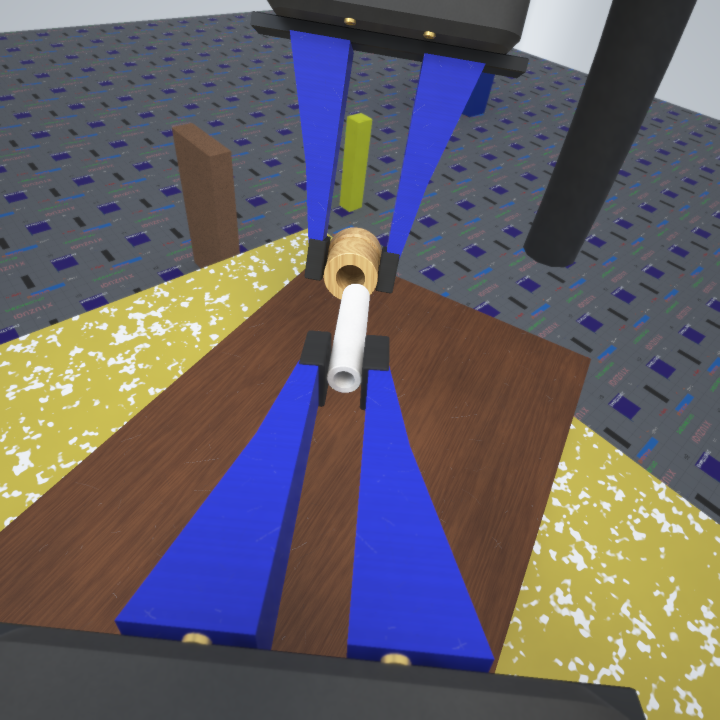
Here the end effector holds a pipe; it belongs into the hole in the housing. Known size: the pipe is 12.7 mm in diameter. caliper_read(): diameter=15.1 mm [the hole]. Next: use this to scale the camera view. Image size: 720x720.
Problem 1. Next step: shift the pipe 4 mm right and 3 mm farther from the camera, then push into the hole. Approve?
Not yet. That move goes the wrong way. Move the pipe 4 mm left and 3 mm farther from the camera. Then slide it straight in.
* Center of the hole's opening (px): [350, 278]
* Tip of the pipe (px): [356, 296]
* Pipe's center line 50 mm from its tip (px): [347, 358]
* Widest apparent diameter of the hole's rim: 30 px
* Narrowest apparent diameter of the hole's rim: 26 px
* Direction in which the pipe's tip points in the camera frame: [0.08, -0.56, 0.82]
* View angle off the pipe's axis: 29 degrees
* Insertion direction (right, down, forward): [0.08, -0.56, 0.82]
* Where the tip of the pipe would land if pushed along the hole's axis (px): [359, 275]
